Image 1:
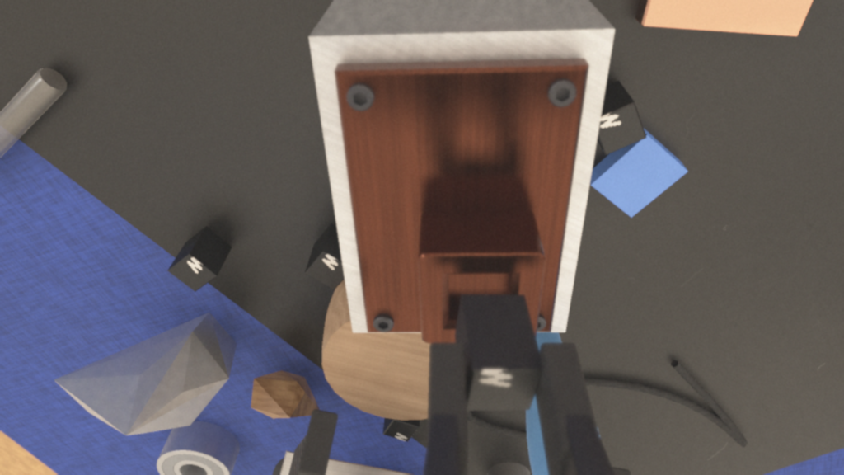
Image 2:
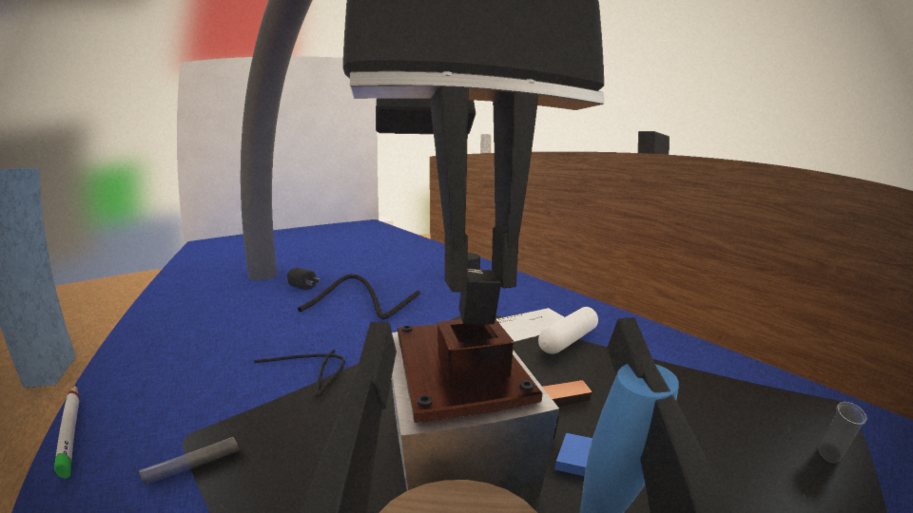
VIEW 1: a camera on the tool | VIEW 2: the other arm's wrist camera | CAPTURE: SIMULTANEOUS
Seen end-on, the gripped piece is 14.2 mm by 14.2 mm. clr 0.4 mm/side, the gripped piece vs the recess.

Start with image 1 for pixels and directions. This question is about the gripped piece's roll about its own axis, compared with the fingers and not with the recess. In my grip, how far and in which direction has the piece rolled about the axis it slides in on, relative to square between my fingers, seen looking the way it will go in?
6° clockwise

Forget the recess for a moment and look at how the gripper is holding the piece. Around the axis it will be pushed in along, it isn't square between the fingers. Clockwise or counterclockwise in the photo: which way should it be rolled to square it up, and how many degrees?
counterclockwise, 6 degrees

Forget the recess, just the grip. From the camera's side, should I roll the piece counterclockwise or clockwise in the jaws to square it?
counterclockwise

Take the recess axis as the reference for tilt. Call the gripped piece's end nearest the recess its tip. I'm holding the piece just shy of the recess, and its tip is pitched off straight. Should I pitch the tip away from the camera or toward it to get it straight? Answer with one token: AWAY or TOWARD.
AWAY

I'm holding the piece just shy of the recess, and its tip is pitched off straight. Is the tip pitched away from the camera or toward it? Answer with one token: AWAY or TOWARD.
TOWARD

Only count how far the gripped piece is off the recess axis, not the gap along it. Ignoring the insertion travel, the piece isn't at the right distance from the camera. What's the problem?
It's too close to the camera.

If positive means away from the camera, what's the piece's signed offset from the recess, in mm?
-1.8 mm

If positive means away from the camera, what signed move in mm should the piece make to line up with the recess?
+1.8 mm

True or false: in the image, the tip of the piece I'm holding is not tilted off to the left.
False

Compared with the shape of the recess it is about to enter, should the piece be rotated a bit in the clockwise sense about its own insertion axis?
No

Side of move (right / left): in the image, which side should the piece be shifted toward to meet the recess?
Left

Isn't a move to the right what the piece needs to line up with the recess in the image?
No
